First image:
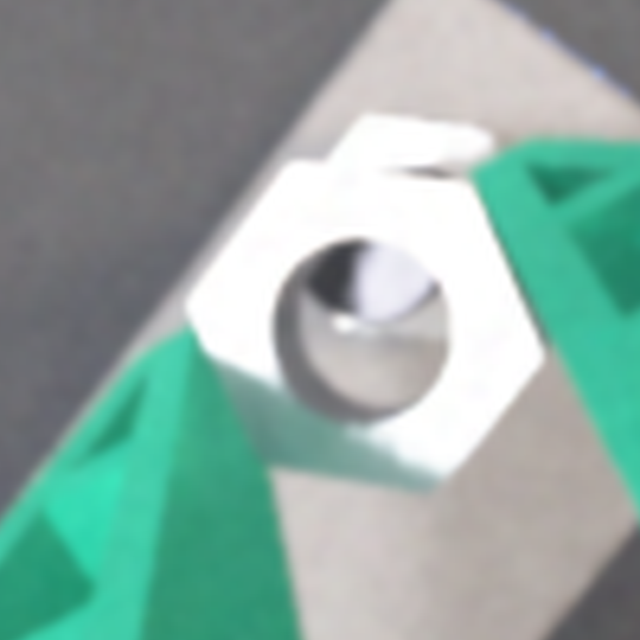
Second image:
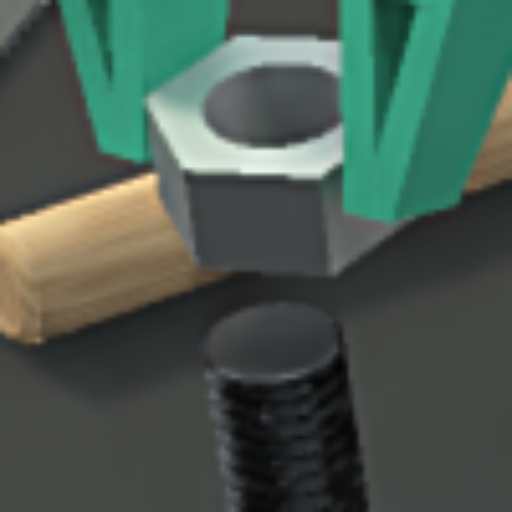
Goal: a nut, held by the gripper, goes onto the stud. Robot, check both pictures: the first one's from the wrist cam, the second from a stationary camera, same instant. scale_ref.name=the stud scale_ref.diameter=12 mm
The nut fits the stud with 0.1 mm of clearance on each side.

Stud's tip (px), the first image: [367, 246]
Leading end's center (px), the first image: [387, 316]
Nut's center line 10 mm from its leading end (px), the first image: [361, 329]
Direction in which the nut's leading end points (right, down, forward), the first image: [0.27, -0.01, 0.96]
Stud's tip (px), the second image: [271, 339]
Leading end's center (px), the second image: [290, 206]
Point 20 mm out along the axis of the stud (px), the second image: [239, 136]
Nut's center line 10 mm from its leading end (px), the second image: [277, 107]
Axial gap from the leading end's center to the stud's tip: 10 mm
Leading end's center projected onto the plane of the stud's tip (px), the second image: [305, 309]
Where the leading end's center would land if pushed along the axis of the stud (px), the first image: [402, 305]
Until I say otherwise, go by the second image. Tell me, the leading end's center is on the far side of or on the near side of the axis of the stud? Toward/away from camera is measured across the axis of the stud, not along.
Far side
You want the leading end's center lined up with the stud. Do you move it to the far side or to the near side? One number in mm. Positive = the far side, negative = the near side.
-4
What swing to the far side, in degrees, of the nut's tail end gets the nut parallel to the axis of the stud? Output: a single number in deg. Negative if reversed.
3
